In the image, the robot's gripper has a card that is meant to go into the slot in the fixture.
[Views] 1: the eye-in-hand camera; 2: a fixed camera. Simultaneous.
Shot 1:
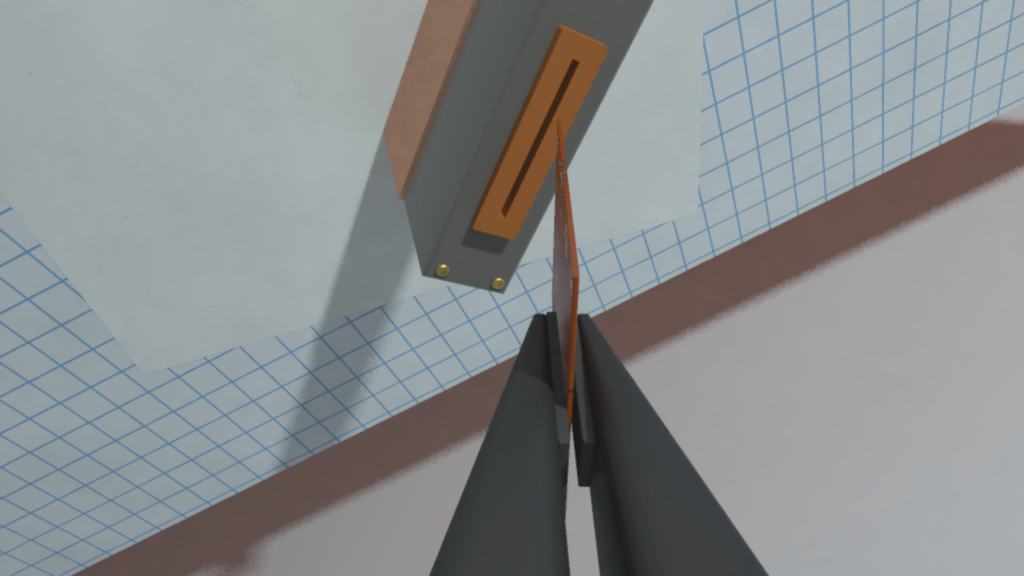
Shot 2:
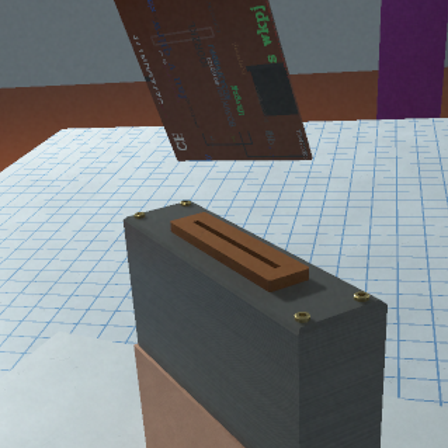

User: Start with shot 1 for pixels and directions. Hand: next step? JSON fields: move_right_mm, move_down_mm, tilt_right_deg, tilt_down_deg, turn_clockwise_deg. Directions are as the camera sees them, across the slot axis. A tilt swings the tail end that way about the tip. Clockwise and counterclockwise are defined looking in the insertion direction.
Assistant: {"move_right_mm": 3.4, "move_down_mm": -7.0, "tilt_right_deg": 16, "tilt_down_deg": 7, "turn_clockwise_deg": 24}
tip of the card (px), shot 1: [555, 213]
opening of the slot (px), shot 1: [536, 144]
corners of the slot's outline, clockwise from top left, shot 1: [572, 58], [579, 61], [504, 219], [498, 217]
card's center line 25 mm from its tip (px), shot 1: [558, 253]
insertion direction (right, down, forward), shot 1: [-0.25, -0.58, 0.78]
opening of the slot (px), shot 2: [233, 242]
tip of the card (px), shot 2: [240, 160]
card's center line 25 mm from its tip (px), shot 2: [217, 91]
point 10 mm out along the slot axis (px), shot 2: [231, 216]
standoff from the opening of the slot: 32.0 mm
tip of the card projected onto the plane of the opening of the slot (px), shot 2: [244, 249]
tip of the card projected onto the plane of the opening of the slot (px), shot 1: [525, 165]

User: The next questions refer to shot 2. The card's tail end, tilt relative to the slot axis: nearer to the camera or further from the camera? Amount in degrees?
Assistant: 10.1° nearer
